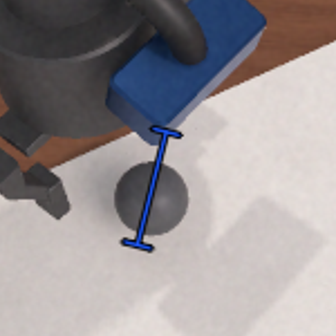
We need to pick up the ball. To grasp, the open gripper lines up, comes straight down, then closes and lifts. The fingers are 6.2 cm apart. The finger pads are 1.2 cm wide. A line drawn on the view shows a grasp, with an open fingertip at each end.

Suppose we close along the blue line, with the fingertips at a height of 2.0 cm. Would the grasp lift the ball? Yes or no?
Yes
